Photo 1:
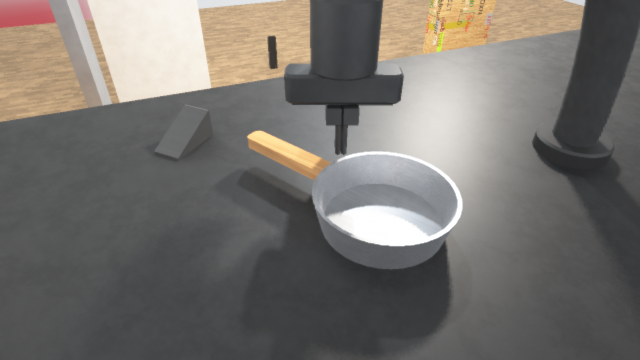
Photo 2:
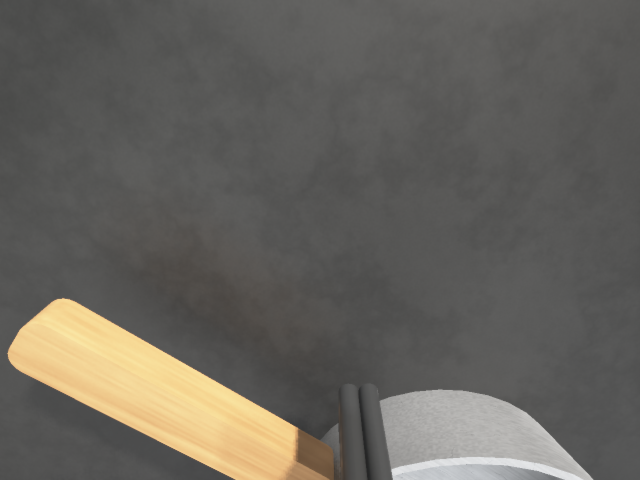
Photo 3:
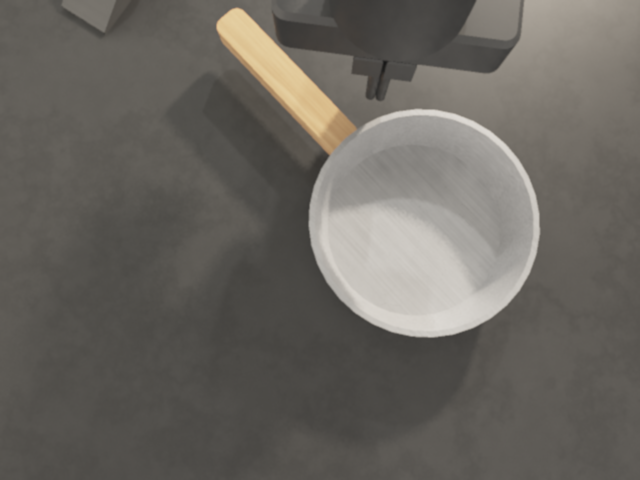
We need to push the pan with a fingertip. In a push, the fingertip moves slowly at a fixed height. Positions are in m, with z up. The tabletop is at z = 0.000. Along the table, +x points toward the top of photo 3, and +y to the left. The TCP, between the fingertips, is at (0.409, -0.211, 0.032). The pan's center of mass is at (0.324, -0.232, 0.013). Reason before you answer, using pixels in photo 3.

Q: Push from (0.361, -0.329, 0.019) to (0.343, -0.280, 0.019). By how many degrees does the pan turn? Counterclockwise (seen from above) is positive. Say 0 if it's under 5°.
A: Center of mass: (406, 216)
Path: (550, 160) to (480, 186)
Looking along the push, its line passes 0.001 m right of the center of mass.
That leaves almost no lever to turn it.
Answer: 0
